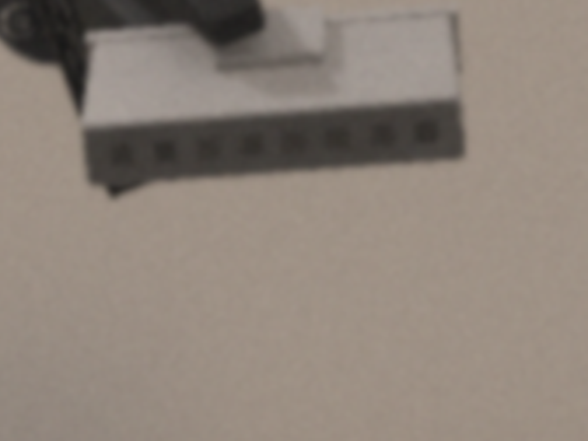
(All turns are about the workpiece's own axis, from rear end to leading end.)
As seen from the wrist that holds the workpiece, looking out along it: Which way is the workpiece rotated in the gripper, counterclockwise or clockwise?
counterclockwise
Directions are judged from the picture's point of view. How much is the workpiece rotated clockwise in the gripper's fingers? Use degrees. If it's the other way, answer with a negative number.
13
